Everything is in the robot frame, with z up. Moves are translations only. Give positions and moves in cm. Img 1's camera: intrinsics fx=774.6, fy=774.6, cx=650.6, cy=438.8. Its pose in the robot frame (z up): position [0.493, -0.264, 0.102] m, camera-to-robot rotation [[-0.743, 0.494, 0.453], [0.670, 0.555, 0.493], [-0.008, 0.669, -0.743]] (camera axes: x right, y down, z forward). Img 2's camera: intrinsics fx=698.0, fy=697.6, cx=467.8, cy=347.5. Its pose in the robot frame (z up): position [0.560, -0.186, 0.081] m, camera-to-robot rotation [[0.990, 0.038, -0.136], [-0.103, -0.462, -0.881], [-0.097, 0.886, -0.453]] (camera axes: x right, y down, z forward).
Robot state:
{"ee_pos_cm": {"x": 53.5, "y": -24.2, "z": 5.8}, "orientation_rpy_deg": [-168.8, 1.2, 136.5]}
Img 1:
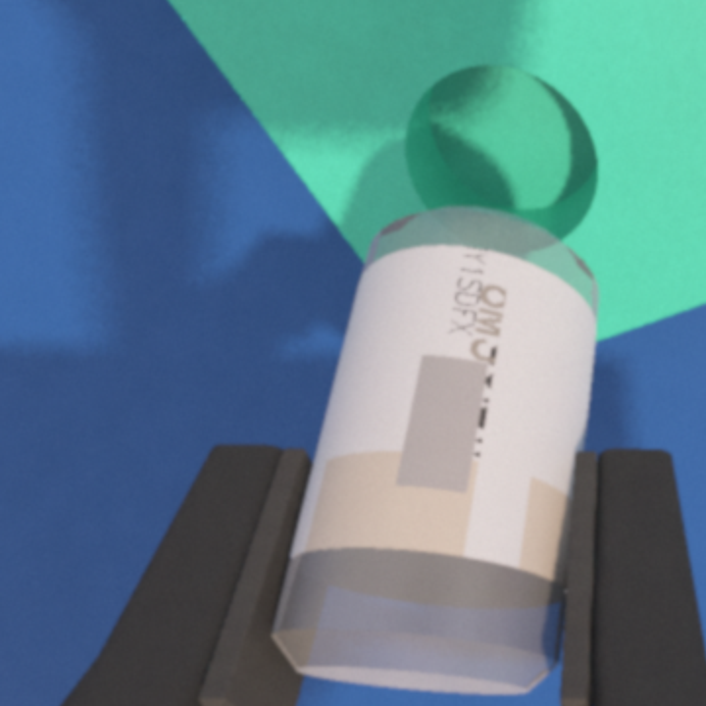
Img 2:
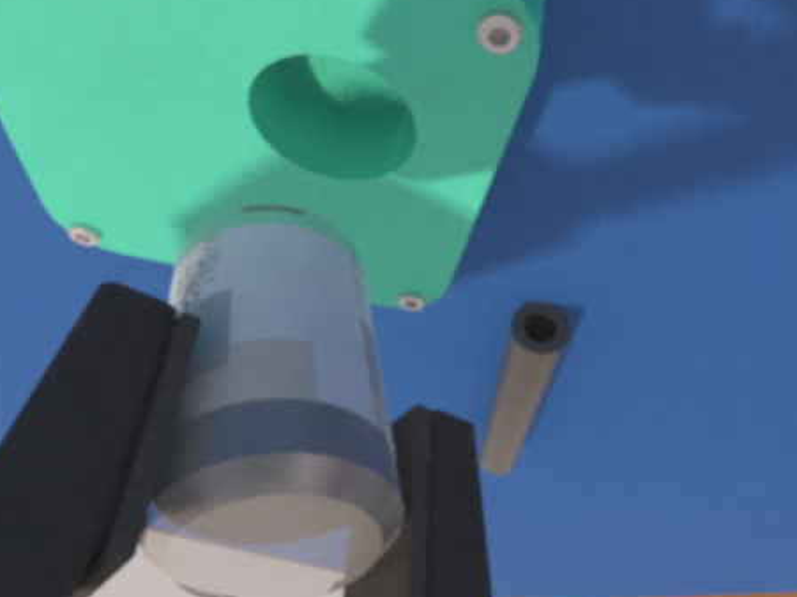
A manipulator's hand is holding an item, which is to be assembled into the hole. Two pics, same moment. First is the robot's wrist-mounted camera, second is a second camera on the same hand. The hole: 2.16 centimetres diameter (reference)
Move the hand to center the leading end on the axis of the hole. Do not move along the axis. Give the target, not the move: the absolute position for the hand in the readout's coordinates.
{"x": 53.7, "y": -24.3, "z": 5.8}
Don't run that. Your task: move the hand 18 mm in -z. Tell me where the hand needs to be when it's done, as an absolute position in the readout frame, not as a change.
{"x": 53.5, "y": -24.2, "z": 4.0}
